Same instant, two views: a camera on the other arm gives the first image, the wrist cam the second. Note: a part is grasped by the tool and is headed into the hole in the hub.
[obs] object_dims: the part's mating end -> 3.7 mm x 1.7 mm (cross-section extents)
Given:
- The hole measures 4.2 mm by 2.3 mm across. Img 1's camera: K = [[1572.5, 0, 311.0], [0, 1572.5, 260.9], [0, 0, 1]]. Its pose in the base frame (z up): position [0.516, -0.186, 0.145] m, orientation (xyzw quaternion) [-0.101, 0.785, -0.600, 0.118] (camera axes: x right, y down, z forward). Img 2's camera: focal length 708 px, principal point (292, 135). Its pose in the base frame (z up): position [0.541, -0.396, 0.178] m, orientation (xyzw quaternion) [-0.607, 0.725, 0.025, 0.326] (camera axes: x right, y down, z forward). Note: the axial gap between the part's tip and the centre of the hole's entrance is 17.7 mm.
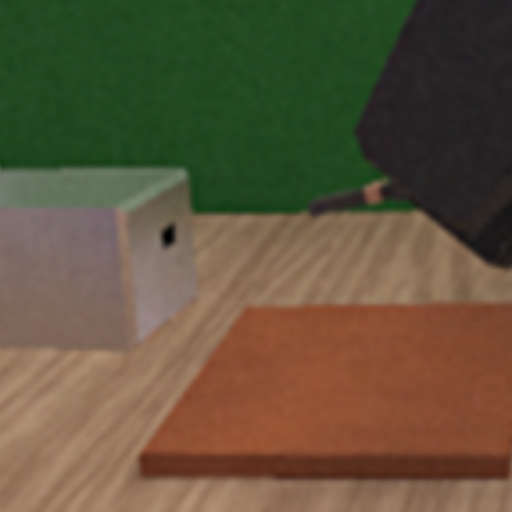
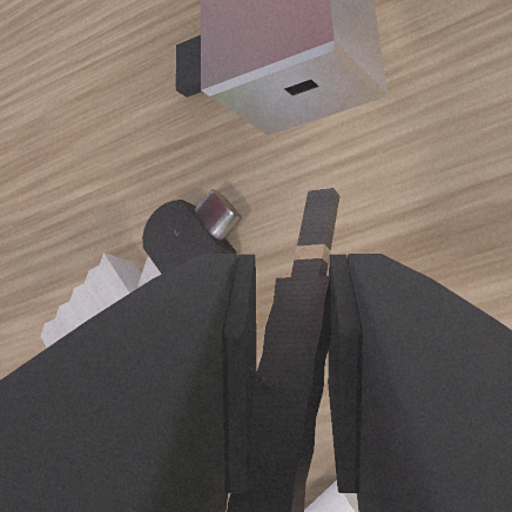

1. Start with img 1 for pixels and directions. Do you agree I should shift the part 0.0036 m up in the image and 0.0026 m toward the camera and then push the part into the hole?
Not yet. That move goes the wrong way. Swing the part's back end 12.0 degrees down in the image and 11.5 degrees away from the camera, pivoting on its tip. Move the part 0.0036 m down in the image and 0.0026 m toward the camera. Then guide it straight in.
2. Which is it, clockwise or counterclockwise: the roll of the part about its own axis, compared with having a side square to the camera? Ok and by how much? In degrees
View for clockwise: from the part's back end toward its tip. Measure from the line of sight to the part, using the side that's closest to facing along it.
Can't tell exactly from this view: somewhere between 13.0 degrees clockwise and 41.0 degrees counterclockwise. I'd look again from closer, or from another side.
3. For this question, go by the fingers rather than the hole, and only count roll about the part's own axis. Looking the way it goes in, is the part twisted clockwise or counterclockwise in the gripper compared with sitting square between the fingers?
It's twisted counterclockwise in the gripper.
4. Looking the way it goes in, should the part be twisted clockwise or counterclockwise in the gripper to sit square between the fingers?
It should be twisted clockwise in the gripper.
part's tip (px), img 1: (315, 207)
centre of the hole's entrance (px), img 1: (168, 236)
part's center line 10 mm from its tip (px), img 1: (389, 189)
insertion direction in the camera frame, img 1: [-0.96, -0.01, 0.29]
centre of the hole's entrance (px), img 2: (301, 87)
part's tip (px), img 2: (324, 192)
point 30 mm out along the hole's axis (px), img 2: (318, 300)
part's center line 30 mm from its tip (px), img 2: (276, 447)
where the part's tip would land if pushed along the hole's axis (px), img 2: (313, 71)
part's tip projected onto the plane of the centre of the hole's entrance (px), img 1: (177, 207)
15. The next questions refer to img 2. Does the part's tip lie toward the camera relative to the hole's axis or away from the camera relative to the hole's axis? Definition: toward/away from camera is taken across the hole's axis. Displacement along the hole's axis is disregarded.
toward
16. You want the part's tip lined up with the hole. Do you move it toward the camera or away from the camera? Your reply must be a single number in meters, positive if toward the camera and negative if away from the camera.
-0.0041
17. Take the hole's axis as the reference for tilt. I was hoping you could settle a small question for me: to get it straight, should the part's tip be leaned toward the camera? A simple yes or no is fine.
Yes
